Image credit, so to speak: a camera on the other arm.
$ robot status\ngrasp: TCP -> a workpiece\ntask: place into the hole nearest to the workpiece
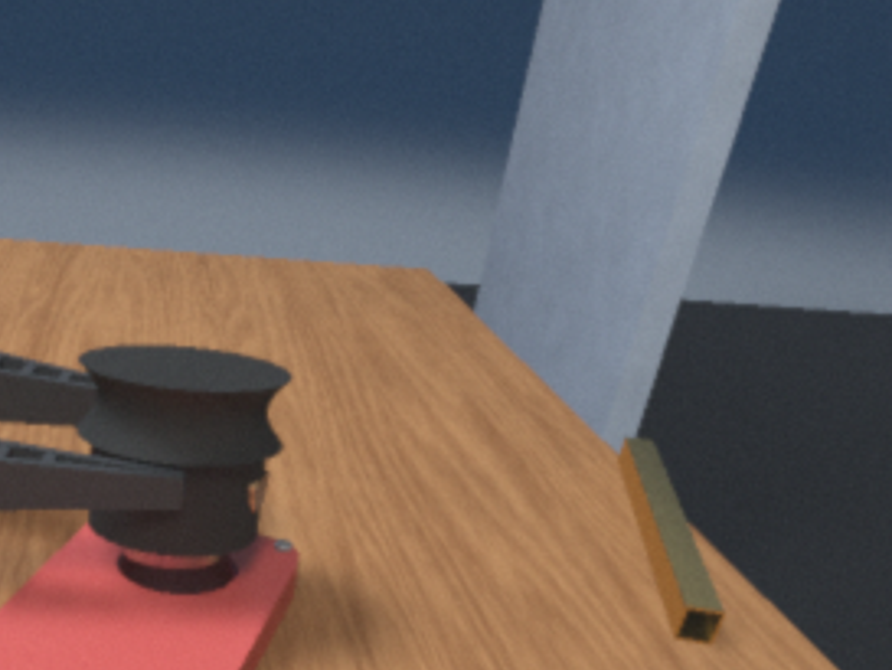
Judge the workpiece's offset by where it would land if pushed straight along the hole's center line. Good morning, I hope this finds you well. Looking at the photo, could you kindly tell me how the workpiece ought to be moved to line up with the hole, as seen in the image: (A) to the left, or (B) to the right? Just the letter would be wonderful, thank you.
B
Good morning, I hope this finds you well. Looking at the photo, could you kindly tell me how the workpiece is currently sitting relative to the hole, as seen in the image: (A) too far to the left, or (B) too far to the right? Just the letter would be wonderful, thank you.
A
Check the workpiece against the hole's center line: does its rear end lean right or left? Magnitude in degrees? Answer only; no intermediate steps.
0 degrees
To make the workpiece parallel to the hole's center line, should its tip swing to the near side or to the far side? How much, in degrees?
far side, 5 degrees
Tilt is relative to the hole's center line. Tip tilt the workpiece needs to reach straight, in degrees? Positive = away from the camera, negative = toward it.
+5°
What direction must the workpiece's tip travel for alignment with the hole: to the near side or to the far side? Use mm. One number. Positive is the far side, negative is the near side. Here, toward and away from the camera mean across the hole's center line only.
-1
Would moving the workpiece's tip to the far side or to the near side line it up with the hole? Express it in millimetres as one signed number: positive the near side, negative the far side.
+1
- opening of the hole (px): (177, 565)
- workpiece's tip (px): (170, 550)
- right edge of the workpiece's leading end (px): (220, 554)
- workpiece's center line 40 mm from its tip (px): (184, 388)
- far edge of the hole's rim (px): (179, 541)
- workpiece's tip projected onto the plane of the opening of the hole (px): (169, 564)
